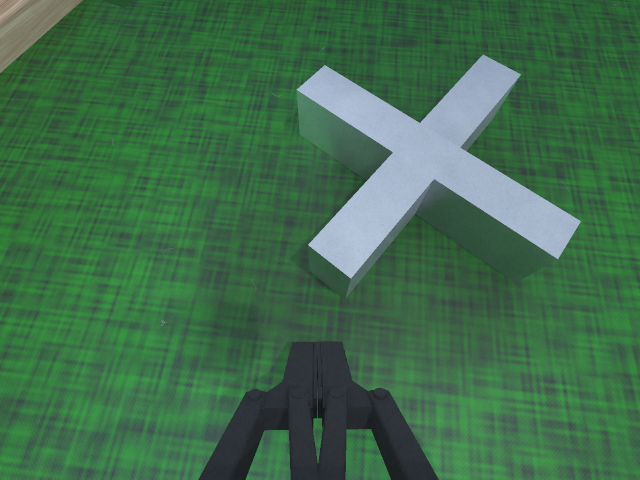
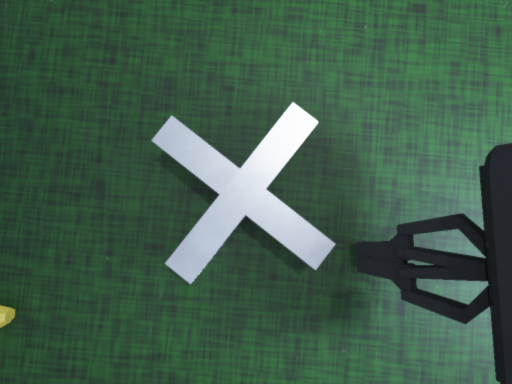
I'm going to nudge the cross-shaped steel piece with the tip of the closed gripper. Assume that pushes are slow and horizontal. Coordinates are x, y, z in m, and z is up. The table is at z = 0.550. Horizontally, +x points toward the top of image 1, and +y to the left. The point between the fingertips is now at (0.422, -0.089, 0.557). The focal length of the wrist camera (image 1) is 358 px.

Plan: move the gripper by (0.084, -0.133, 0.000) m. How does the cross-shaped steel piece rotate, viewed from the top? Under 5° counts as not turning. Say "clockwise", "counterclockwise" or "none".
counterclockwise

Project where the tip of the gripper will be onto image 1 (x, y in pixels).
(563, 189)

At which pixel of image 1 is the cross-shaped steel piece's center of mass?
(417, 170)

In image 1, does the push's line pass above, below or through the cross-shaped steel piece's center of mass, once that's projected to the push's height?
Below it
